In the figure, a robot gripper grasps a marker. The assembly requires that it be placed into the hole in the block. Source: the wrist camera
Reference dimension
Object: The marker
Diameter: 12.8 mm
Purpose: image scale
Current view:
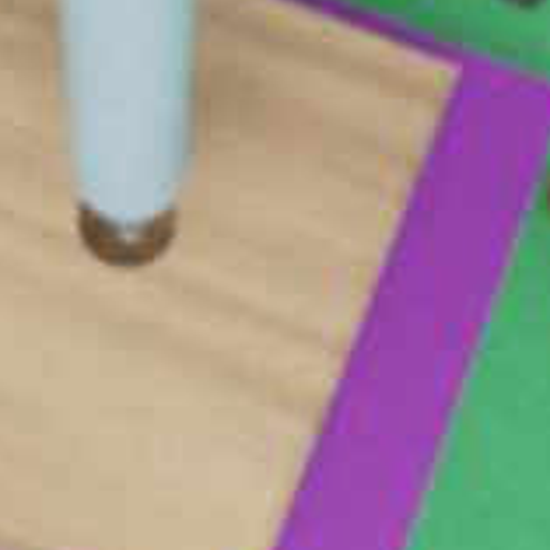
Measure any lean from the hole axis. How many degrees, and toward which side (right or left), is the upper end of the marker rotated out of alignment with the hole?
3° to the left

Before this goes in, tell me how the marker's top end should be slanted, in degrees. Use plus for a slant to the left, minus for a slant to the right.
-3°

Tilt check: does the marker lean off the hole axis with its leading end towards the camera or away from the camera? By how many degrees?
1 degree towards

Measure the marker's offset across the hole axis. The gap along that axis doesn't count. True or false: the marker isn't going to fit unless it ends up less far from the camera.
False

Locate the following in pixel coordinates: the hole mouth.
(127, 221)

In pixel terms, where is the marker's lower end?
(130, 237)

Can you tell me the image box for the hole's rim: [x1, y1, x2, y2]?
[76, 174, 177, 268]

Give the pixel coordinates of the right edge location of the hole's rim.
(177, 226)

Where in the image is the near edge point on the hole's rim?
(121, 268)

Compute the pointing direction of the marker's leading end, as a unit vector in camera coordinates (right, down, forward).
[0.00, 0.37, 0.93]

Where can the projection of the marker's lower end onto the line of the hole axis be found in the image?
(130, 189)

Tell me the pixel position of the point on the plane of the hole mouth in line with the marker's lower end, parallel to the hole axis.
(126, 267)
